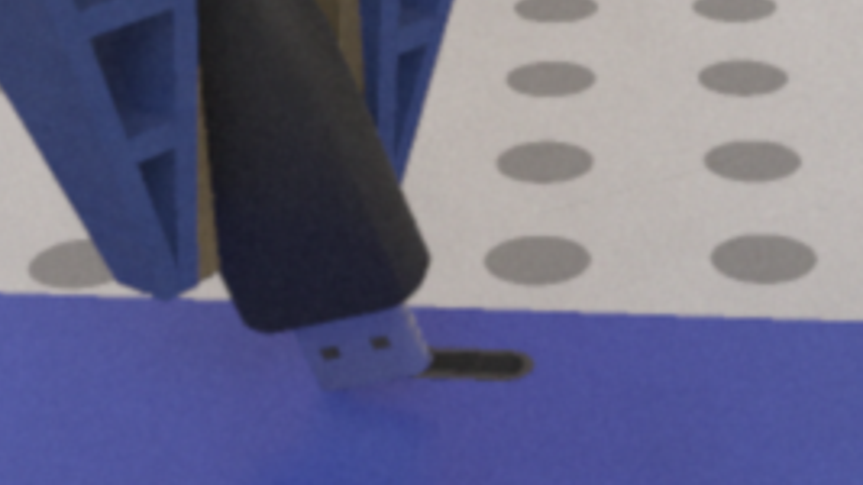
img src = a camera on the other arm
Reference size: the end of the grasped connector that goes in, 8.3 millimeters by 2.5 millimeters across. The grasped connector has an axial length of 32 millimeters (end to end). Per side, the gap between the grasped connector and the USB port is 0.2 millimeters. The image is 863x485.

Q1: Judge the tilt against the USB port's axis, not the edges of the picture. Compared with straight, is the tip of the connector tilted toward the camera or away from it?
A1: The tip is tilted 4° away from the camera.
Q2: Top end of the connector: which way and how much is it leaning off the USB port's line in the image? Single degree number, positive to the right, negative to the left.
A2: -18°
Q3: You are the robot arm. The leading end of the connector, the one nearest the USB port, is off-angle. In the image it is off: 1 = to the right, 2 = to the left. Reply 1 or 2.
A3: 1
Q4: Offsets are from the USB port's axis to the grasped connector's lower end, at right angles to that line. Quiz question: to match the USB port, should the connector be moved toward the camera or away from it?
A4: Away from it
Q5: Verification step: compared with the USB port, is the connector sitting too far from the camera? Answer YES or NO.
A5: NO
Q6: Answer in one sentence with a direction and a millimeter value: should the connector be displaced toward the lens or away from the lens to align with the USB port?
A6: It should be displaced 3 mm away from the lens.
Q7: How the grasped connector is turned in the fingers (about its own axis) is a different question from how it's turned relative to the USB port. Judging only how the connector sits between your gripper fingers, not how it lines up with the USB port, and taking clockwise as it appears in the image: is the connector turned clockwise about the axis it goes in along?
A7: No
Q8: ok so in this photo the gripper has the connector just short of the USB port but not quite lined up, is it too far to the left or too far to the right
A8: too far to the left
